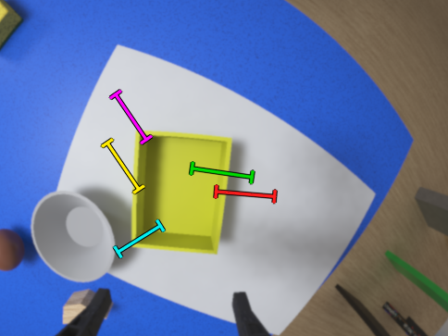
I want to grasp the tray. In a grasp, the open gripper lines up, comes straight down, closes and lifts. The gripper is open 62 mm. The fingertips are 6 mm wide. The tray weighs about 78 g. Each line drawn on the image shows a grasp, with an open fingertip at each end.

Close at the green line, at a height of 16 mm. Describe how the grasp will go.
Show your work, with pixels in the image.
Open fingertips: [192, 168] and [251, 177]
Way in: clear.
The fingers overlap it by 24 mm from their tips.
Width at the pads: 3 mm
Once gripped, the pads press on it head-on.
Weight: about 78 g
Center of mass: [179, 189], 46 mm horizontally from the middle of where it's gripped
The pads can hold that.
Answer: It's held firmly, and lifts cleanly.
